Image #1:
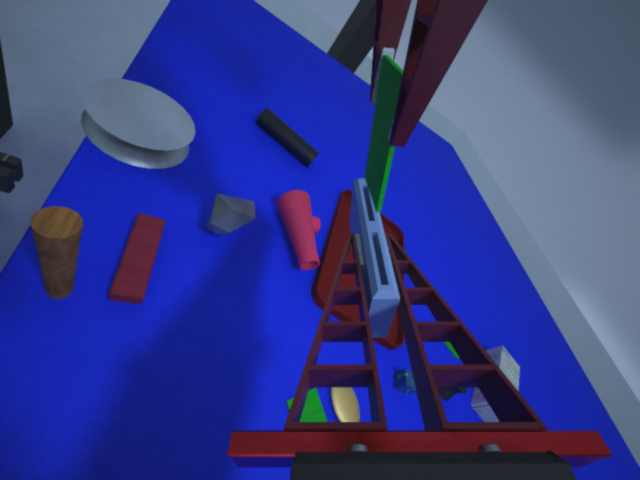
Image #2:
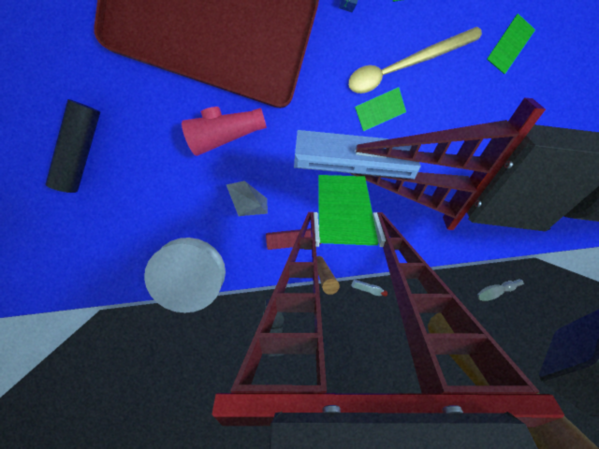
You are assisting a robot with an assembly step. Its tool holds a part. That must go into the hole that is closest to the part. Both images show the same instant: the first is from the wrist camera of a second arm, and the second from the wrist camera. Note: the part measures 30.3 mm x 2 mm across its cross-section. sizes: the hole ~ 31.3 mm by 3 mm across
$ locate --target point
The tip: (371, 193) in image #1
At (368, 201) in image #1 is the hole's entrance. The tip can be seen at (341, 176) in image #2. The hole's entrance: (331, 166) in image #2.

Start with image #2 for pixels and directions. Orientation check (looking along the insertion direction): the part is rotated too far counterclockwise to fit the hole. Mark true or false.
True

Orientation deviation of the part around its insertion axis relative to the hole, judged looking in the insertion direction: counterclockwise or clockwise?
counterclockwise

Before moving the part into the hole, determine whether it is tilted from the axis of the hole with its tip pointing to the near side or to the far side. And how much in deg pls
far side, 1 degree

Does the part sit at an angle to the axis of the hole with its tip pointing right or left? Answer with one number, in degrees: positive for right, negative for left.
0

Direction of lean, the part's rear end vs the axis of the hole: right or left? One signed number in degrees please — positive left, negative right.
0

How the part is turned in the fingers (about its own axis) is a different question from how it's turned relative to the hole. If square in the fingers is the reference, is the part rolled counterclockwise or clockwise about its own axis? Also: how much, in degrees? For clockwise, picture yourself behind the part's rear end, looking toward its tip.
0 degrees

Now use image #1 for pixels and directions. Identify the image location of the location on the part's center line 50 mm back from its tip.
(391, 85)

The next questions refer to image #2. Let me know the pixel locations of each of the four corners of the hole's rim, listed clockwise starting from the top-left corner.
(309, 162), (354, 166), (353, 170), (308, 166)

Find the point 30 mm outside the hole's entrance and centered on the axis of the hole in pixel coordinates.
(333, 195)

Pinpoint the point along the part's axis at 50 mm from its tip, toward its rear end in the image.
(347, 233)

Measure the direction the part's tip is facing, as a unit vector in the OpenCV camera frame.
[0.05, -0.72, 0.69]

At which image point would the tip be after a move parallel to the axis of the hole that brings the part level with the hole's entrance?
(340, 167)

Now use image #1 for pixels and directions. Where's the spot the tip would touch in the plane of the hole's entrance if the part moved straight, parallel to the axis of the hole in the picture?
(369, 209)
